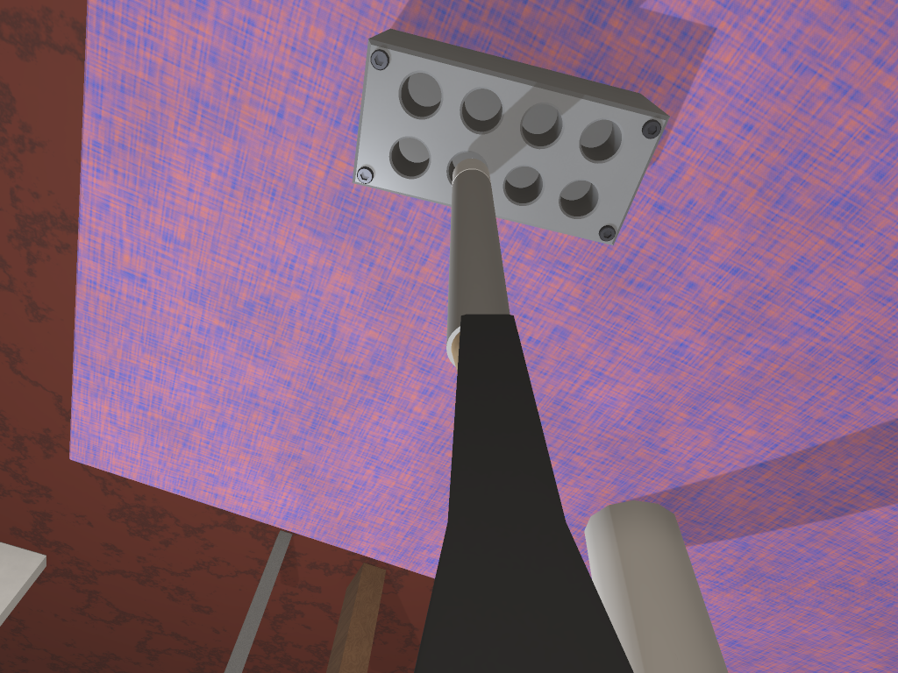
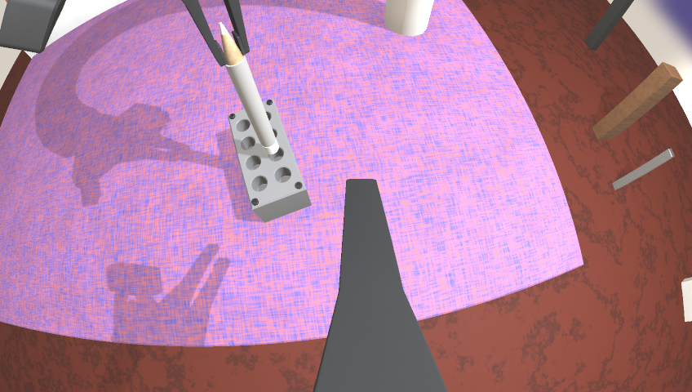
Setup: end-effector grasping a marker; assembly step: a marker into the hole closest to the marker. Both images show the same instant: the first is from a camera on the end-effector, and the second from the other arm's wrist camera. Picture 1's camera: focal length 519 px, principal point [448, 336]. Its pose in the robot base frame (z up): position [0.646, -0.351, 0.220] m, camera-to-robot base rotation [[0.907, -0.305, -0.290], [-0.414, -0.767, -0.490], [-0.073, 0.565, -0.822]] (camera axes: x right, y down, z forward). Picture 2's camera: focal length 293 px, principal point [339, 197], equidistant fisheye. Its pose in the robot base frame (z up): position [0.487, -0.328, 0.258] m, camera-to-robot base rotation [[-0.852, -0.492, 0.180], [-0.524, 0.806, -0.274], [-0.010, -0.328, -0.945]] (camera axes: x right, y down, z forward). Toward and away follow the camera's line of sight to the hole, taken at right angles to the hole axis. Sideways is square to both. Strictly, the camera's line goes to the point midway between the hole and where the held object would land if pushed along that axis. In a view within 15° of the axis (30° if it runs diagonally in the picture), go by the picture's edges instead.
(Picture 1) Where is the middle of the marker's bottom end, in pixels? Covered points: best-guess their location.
[471, 176]
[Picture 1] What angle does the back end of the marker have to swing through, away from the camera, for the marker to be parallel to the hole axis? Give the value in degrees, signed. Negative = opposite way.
0
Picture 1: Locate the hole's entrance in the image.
[467, 172]
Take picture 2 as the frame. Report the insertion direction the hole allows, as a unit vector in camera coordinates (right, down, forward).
[0.01, 0.33, 0.94]
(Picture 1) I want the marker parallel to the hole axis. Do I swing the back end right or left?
Left
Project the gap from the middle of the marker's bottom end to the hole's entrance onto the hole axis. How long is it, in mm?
9.1 mm
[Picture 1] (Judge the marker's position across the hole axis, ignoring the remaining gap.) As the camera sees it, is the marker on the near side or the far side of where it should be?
the near side
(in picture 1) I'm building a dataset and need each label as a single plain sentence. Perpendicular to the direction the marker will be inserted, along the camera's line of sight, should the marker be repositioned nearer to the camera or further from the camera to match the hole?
It should be repositioned further from the camera.
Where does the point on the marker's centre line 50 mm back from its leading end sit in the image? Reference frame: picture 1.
[473, 228]
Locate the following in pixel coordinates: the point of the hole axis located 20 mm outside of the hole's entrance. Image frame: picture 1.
[465, 188]
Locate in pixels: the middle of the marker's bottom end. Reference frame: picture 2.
[271, 148]
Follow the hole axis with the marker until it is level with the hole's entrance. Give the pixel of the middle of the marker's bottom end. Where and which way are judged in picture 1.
[471, 169]
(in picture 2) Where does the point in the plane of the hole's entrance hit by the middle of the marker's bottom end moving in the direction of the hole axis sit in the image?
[273, 152]
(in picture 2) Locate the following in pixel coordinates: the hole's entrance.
[275, 153]
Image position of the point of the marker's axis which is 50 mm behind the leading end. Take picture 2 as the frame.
[258, 116]
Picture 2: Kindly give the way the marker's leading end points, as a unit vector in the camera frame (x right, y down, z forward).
[0.03, 0.38, 0.93]
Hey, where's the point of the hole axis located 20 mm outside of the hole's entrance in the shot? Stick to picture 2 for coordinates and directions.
[271, 143]
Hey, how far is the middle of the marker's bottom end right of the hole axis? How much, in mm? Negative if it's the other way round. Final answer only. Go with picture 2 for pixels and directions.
-1.3
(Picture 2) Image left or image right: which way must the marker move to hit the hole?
Image right
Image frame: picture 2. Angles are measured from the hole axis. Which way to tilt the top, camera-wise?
Toward the camera.
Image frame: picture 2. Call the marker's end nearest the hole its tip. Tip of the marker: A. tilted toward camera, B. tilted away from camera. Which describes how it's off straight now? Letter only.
A
